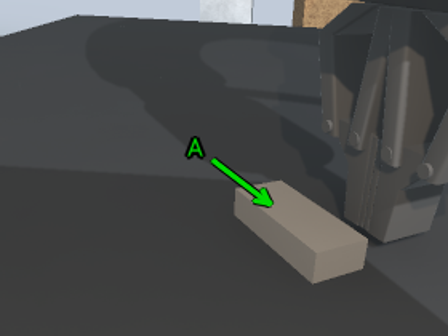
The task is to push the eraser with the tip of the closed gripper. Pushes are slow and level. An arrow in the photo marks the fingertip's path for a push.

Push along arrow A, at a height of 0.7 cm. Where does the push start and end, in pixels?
From [213, 161] to [269, 203]

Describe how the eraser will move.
It slides along with almost no turn.
